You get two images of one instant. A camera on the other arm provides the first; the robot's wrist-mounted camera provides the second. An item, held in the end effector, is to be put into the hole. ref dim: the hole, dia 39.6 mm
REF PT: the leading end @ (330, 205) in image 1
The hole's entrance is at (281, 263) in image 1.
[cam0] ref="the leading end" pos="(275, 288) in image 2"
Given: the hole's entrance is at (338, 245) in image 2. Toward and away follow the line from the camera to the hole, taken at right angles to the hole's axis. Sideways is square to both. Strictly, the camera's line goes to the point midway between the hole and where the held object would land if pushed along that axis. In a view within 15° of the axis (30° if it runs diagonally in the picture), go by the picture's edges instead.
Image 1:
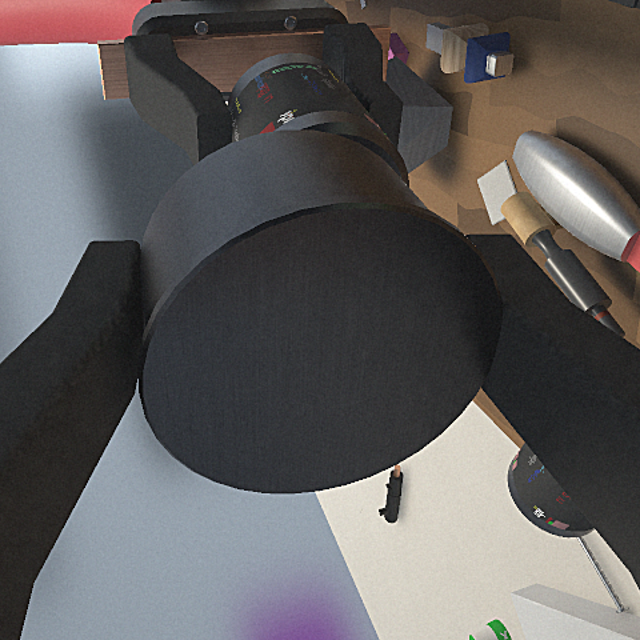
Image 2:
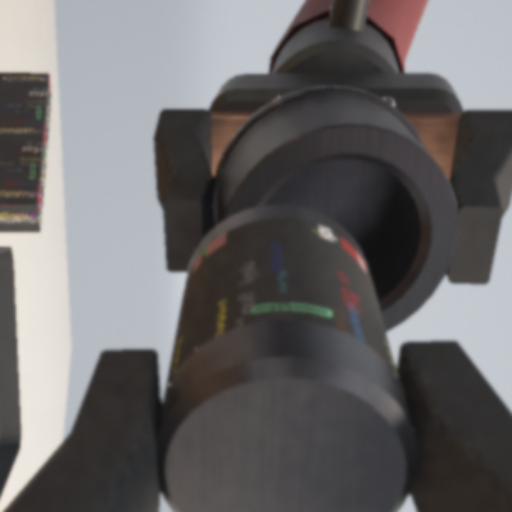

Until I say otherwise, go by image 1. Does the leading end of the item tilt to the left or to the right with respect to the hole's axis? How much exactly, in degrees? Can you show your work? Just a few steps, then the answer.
Leading end at (330, 205)
50 mm back along its center line: (292, 127)
If it were straight, that would be at (281, 127)
The difference has a component of 10.5 px to the right
At about 3.45 px/mm, that's 10.5 / 3.45 = 3.0 mm
Its rear end leans asin(3.0 / 50) = 3° that way, so its leading end points to the left
=> left, 3°
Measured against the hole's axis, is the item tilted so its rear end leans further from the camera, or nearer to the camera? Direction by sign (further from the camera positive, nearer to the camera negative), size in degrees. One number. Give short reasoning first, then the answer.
Leading end at (330, 205)
50 mm back along its center line: (292, 127)
If it were straight, that would be at (281, 127)
The difference has a component of 5.6 px further from the camera
At about 3.14 px/mm, that's 5.6 / 3.14 = 1.8 mm
Its rear end leans asin(1.8 / 50) = 2° that way, so its leading end points nearer to the camera
=> 2
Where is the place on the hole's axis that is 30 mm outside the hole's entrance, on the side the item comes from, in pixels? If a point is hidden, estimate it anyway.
(252, 196)
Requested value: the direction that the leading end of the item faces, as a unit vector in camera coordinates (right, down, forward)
[0.11, 0.53, -0.84]
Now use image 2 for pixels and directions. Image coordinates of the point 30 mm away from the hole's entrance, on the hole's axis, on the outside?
(361, 304)
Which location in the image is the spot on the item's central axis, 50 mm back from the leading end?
(281, 430)
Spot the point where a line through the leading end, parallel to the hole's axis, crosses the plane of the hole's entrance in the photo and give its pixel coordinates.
(267, 247)
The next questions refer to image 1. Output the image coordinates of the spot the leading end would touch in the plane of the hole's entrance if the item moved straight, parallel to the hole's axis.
(361, 254)
